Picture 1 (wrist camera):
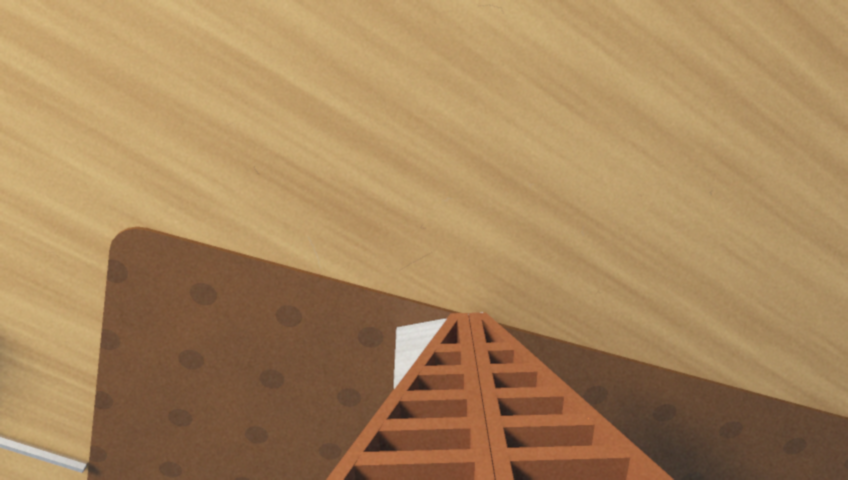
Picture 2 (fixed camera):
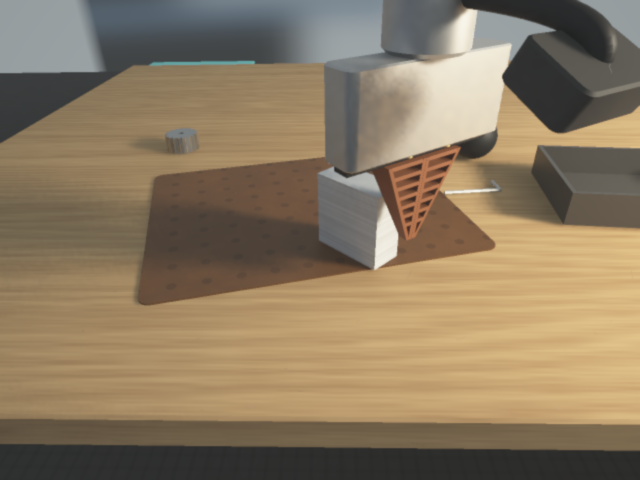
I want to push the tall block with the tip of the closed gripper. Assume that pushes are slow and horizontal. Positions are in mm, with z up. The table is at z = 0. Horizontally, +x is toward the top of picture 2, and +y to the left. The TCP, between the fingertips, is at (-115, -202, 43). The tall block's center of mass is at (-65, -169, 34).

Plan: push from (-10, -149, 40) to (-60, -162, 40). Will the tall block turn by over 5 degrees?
Yes.
